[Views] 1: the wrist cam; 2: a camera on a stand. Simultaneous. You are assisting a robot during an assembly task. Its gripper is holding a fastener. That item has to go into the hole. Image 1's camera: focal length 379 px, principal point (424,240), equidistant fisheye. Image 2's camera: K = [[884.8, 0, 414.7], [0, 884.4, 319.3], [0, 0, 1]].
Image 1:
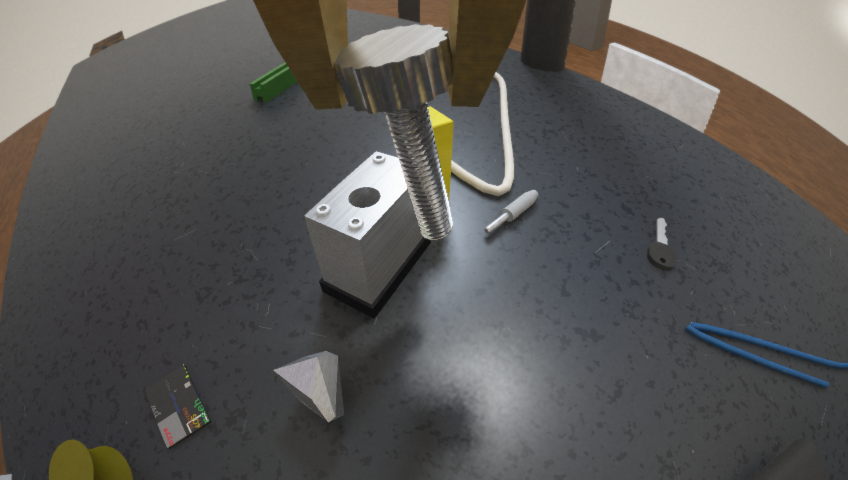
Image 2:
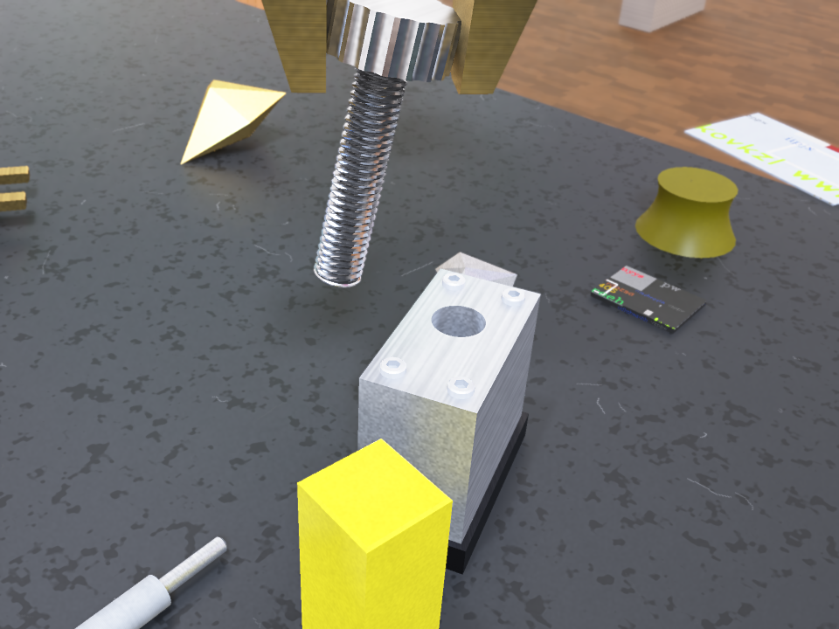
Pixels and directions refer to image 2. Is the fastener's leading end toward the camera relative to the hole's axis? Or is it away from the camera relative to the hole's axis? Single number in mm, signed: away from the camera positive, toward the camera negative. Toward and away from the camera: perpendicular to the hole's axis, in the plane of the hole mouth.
15
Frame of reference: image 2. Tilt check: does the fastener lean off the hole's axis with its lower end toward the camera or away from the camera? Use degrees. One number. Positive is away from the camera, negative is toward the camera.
-4
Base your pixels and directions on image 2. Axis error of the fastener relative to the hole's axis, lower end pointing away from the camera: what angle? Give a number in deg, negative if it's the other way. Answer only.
-4
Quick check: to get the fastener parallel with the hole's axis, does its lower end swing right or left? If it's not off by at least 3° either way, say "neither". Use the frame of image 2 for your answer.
right
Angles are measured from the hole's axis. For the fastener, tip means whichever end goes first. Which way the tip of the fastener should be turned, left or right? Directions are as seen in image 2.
It should be turned to the right.
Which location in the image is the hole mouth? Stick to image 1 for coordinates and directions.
(364,197)
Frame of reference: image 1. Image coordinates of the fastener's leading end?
(436,228)
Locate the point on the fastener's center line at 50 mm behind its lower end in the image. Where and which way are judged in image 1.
(404,102)
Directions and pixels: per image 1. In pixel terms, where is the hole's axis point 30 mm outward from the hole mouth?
(356,130)
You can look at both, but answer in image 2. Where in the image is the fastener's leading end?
(336,276)
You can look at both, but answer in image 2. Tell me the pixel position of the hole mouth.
(458,320)
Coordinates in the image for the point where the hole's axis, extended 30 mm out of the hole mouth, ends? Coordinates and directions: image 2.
(469,207)
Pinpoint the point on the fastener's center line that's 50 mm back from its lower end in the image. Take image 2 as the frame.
(380,80)
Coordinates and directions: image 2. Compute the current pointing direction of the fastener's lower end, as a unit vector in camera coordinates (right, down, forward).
[-0.23, 0.83, 0.50]
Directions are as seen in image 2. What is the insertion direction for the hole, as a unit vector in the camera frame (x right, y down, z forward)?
[-0.05, 0.82, 0.57]
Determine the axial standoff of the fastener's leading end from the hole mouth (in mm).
1 mm
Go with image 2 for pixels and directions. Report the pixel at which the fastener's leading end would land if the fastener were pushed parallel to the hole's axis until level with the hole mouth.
(336,280)
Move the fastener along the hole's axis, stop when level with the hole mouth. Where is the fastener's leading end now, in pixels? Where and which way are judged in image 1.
(436,230)
